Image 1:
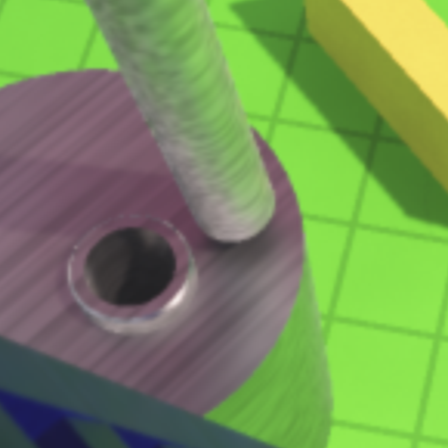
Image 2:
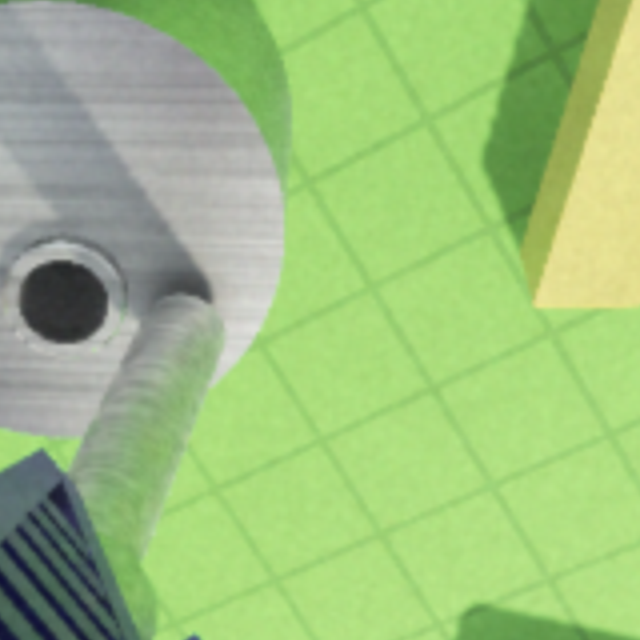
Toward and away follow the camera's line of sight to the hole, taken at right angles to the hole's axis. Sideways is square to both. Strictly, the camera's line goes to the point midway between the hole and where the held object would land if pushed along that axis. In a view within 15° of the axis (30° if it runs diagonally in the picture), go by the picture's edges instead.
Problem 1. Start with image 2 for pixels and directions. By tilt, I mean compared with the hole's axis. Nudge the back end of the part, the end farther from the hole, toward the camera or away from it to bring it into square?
Toward the camera
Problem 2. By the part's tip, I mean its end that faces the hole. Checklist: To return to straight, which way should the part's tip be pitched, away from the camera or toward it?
The tip should be pitched 2° away from the camera.
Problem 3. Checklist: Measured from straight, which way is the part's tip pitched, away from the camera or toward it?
The tip is pitched 2° toward the camera.
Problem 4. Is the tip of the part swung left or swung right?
It's swung right.
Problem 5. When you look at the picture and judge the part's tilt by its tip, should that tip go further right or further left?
The tip should go further left.
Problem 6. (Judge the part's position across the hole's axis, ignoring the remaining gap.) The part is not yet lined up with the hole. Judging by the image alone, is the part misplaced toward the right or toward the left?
Toward the right
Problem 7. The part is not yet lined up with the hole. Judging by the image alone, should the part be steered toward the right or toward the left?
Toward the left
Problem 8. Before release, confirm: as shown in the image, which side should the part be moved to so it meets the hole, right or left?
Left
